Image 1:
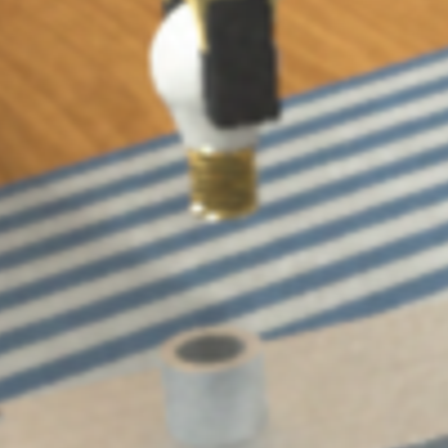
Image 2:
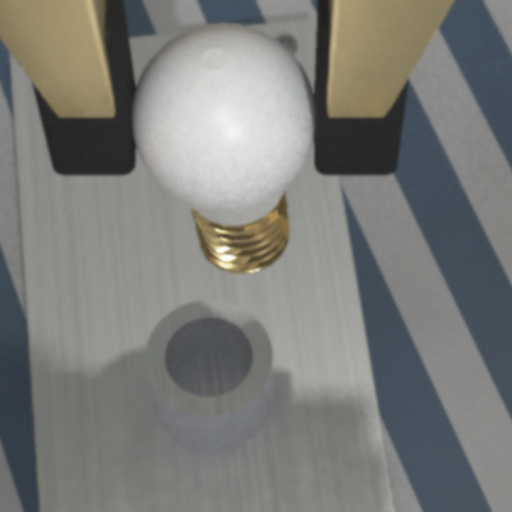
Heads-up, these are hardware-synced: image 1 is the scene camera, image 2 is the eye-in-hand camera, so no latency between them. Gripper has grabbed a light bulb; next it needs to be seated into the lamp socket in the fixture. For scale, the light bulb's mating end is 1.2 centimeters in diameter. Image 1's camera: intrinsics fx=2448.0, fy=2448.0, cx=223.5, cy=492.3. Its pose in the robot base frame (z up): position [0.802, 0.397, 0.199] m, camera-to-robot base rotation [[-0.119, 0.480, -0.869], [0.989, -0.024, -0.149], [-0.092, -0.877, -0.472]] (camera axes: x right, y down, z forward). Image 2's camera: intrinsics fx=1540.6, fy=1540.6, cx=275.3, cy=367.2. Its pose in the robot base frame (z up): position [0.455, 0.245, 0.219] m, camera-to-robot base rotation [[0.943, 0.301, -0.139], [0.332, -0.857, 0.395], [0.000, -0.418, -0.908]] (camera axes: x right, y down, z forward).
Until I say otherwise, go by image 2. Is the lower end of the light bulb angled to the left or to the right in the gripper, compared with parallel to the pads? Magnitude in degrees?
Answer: Right, 4°
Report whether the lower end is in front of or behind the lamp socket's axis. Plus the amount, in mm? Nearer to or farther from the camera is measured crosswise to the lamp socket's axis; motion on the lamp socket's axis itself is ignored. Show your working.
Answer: Image 2: lower end at [244, 236], lamp socket at [208, 356]
Image 1: lower end at [225, 210], lamp socket at [210, 349]
Let g be the gap along the axis, d the offset away from image 2's camera, and s the offset to the right in image 2
s ≈ 5.9 mm
In image 2 it looks 15.0 mm out along the axis: 0.43 g + 0.9 d - 0.03 s = 15.0
In image 1 it looks 23.1 mm out along the axis: 0.91 g + 0.1 d - 0.41 s = 23.1
Solving: g = 27.6 mm, d = 3.7 mm
Final answer: Behind, 3.7 mm
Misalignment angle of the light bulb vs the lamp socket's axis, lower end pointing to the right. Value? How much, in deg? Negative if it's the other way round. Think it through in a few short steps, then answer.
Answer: Lower end at [244, 236]
30 mm back along its center line: [219, 92]
If it were straight, that would be at [239, 103]
The difference has a component of 19.2 px to the left
At about 8.97 px/mm, that's 19.2 / 8.97 = 2.1 mm
Its top leans asin(2.1 / 30) = 4° that way, so its lower end points to the right
Final answer: 4
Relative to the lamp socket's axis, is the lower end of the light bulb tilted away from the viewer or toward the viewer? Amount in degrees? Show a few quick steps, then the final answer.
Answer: Lower end at [244, 236]
30 mm back along its center line: [219, 92]
If it were straight, that would be at [239, 103]
The difference has a component of 12.4 px away from the viewer
At about 7.49 px/mm, that's 12.4 / 7.49 = 1.7 mm
Its top leans asin(1.7 / 30) = 3° that way, so its lower end points toward the viewer
Final answer: Toward, 3°
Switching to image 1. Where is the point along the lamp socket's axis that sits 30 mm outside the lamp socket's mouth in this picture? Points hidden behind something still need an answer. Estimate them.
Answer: [194, 190]
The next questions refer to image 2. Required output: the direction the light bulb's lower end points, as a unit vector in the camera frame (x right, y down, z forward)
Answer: [0.08, 0.46, 0.88]
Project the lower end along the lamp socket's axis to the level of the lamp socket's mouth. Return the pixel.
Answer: [248, 331]
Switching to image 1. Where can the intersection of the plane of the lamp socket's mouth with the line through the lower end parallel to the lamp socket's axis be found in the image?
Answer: [240, 357]
